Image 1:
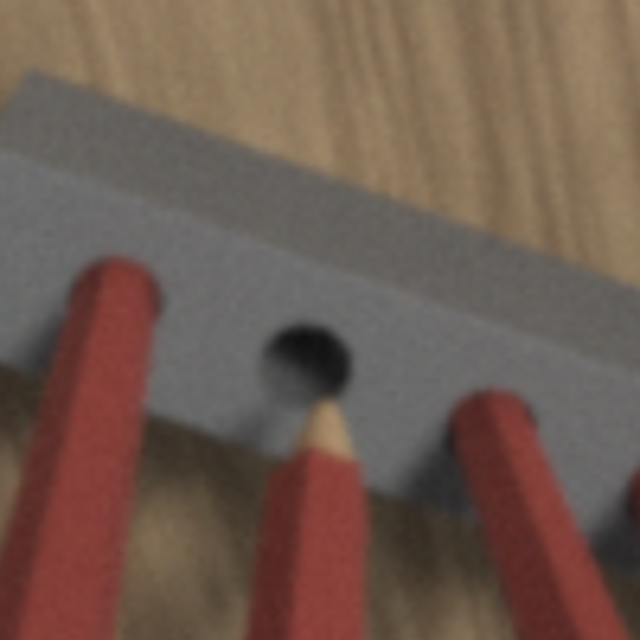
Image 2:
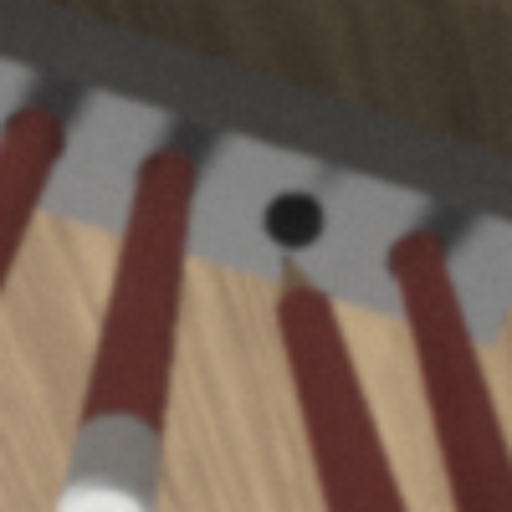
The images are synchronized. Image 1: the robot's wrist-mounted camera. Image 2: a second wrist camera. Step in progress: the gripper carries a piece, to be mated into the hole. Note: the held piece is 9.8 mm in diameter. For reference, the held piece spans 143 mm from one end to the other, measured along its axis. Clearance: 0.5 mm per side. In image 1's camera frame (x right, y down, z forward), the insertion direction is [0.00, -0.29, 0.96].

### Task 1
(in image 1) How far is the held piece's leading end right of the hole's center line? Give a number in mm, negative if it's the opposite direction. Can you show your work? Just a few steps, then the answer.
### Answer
Leading end at (327, 391), hole at (305, 367)
Gap along the axis ≈ 11.4 mm
Pushed straight in, it lands at (321, 351)
Its miss has a component of 17.6 px right
Scale that way ≈ 8.74 px/mm
Offset = 17.6 / 8.74 = 2.0 mm
Final answer: 2.0
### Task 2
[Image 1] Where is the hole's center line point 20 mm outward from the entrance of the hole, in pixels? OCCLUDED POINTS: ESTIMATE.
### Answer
(314, 442)
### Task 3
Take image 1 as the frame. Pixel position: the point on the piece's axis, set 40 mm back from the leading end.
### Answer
(309, 587)
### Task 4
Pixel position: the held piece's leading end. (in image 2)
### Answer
(285, 256)
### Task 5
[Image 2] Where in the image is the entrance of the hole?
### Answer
(294, 220)
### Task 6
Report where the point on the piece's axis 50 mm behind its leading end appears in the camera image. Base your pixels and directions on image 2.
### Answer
(330, 398)
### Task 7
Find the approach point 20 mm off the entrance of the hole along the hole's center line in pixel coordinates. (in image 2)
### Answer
(297, 266)
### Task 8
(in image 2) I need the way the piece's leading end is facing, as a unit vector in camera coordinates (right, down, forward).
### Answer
[-0.12, -0.49, 0.86]
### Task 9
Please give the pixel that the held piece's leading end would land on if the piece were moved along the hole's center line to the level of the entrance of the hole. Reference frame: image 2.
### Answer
(284, 231)
